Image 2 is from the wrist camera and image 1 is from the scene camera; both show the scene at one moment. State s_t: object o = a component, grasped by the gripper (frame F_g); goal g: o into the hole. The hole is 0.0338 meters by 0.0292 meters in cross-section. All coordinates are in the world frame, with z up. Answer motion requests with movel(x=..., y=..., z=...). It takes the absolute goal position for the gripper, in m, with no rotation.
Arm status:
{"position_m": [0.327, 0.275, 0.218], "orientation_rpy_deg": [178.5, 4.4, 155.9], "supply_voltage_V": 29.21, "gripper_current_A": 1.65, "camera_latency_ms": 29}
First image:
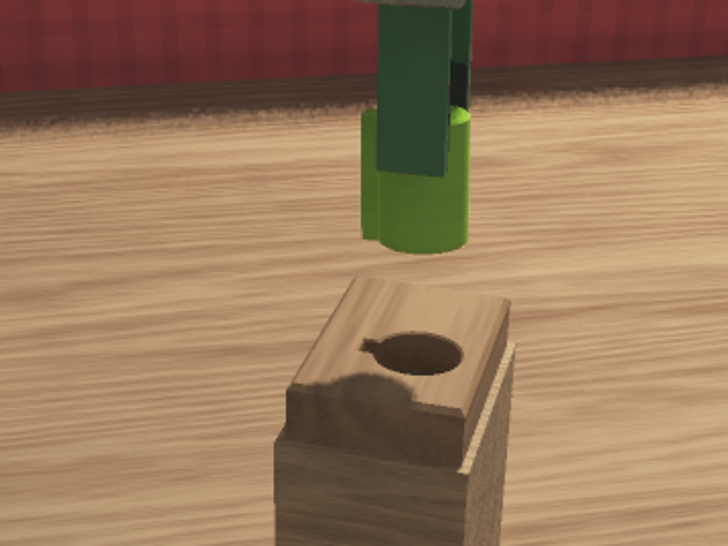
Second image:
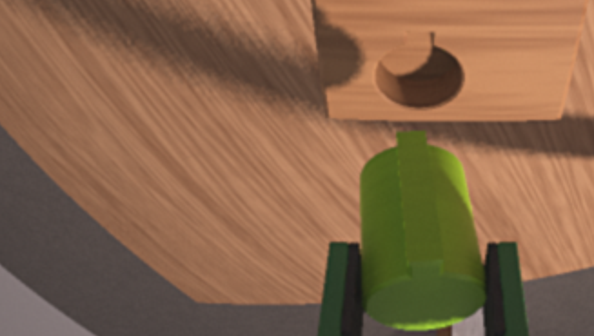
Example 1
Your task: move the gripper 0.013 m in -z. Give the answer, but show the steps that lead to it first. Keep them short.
Now at [0.327, 0.275, 0.218]
Move by [0.000, 0.000, -0.013]
x: 0.327 + 0.000 = 0.327
y: 0.275 + 0.000 = 0.275
z: 0.218 - 0.013 = 0.205
Final answer: movel(x=0.327, y=0.275, z=0.205)
